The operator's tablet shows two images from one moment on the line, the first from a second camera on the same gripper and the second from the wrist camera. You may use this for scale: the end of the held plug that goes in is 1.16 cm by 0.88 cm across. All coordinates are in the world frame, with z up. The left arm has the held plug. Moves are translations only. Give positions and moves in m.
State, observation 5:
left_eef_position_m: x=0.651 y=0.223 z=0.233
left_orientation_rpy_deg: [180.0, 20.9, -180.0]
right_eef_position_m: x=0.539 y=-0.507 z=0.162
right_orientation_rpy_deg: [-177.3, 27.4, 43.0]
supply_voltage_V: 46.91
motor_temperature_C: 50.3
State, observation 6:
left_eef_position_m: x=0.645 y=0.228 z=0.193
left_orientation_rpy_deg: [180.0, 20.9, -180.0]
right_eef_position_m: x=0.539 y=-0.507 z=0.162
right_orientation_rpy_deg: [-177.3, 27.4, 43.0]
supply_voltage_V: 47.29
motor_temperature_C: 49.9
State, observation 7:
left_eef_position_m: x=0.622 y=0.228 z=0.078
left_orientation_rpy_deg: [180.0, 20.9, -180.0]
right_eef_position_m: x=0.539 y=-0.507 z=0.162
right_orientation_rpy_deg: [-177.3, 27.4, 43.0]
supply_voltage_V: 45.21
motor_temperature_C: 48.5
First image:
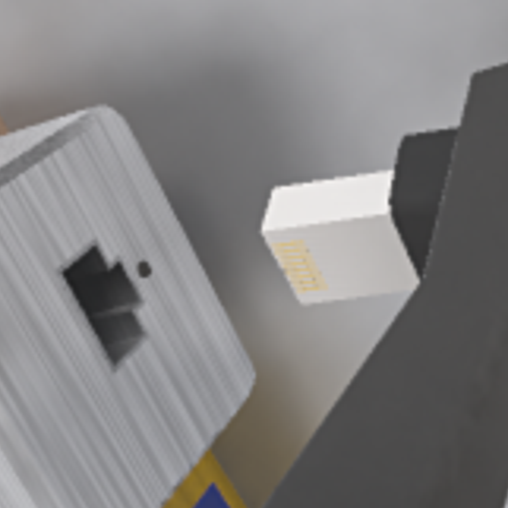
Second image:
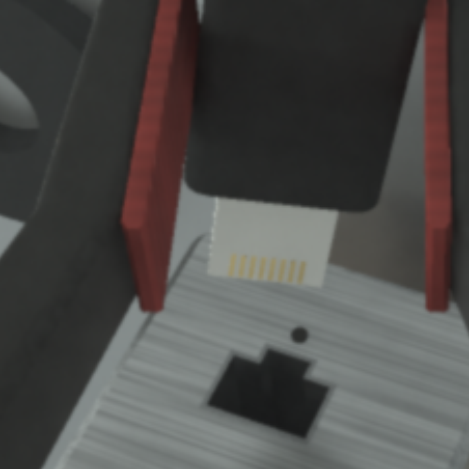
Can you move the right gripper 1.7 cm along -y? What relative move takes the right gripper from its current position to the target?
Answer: x=0.000 y=-0.017 z=0.000
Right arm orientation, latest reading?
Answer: [-177.3, 27.4, 43.0]
